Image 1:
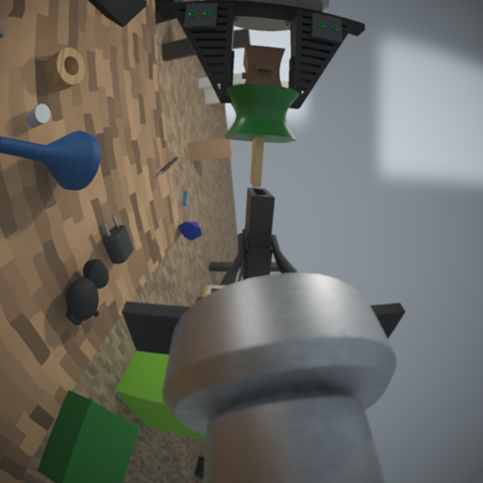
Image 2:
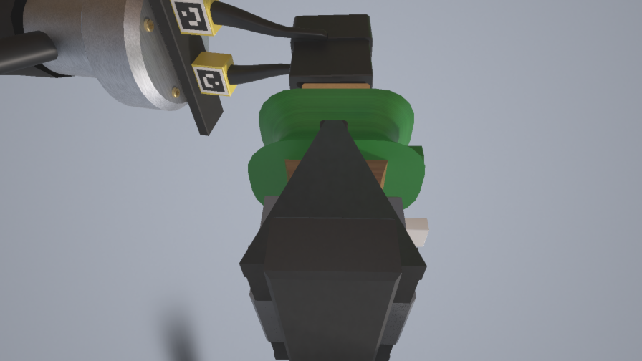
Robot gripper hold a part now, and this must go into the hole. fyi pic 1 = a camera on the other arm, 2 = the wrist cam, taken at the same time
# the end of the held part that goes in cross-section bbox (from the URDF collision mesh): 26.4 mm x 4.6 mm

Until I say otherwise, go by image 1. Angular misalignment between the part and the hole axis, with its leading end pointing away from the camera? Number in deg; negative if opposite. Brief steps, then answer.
If it were straight, the part would be seen about 84° from end-on
It's seen about 84° from end-on
Its rear end leans 84 - 84 = 0°
Answer: 0
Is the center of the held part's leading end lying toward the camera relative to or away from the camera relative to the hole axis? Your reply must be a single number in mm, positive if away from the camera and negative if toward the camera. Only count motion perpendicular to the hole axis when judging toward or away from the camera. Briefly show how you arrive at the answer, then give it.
Image 1: leading end at (255, 184), hole at (259, 191)
Image 2: leading end at (335, 87), hole at (330, 88)
Let g be the gap along the axis, d the offset away from image 1's camera, and s the offset to the right in image 1
s ≈ -2.6 mm
In image 1 it looks 3.6 mm out along the axis: 0.99 g + 0.14 d = 3.6
In image 2 it looks 1.9 mm across the axis (right is positive): 1.0 d - 0.08 s = 1.9
Solving: g = 3.4 mm, d = 1.7 mm
Answer: 1.7
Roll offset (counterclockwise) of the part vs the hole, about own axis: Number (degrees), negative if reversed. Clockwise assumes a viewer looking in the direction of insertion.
-1
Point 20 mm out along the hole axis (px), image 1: (262, 155)
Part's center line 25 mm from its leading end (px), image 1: (258, 140)
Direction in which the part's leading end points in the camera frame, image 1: [-0.05, 0.94, 0.32]
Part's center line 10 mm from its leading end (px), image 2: (335, 103)
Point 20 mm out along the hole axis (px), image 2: (330, 119)
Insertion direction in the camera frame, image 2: [0.02, -0.76, 0.65]
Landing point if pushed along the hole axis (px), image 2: (335, 83)
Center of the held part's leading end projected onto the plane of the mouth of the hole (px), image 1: (255, 190)
